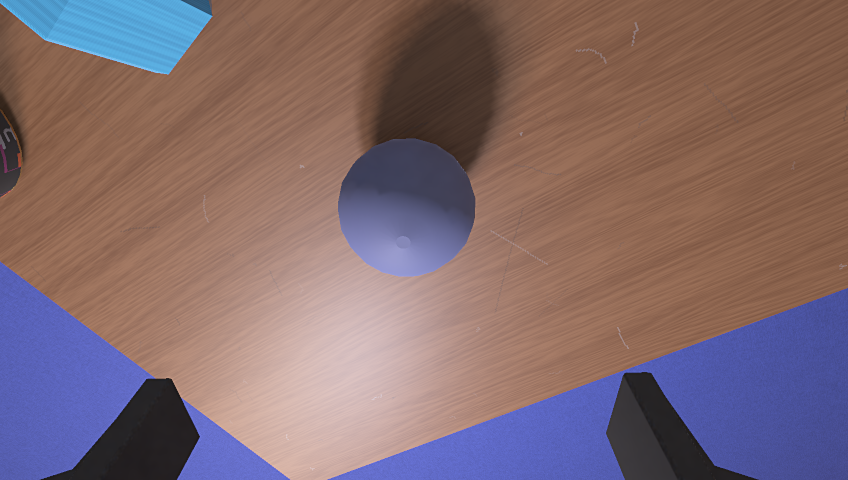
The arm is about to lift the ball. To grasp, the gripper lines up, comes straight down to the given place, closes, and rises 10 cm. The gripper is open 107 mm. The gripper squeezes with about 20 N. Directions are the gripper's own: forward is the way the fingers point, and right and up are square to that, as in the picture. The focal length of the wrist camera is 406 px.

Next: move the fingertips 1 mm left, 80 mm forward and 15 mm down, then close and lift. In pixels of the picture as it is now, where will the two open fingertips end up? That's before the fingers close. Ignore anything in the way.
[290, 277] and [533, 272]

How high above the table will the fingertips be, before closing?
44 mm

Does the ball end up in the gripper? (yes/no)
no

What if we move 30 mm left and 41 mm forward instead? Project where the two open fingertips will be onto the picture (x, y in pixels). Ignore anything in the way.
[164, 308] and [476, 302]

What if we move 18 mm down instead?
[210, 451] and [601, 448]
